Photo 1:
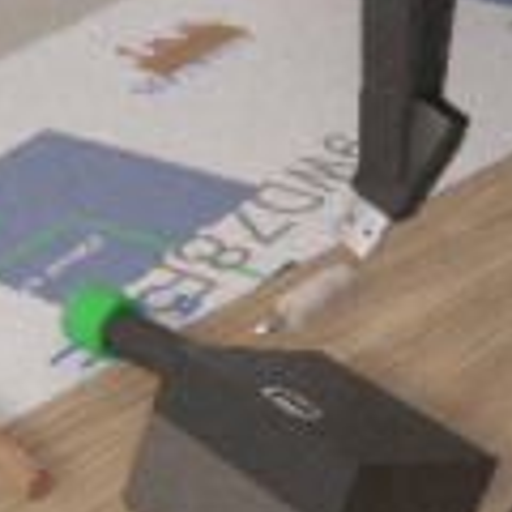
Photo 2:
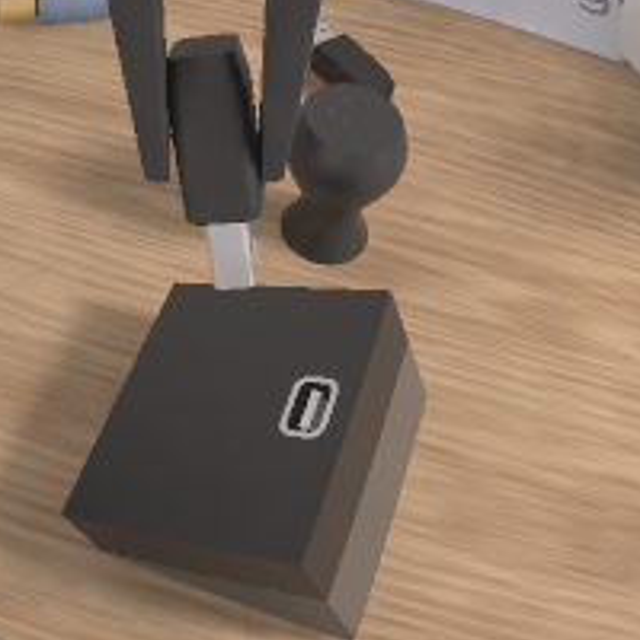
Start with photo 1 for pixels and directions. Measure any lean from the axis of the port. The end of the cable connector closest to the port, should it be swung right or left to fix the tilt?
It should be swung right.
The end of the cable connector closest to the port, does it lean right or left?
It leans left.
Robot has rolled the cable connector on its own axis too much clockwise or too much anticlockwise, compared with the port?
anticlockwise
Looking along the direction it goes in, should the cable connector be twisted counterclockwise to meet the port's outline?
No.
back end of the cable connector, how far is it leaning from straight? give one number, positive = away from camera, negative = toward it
-17°
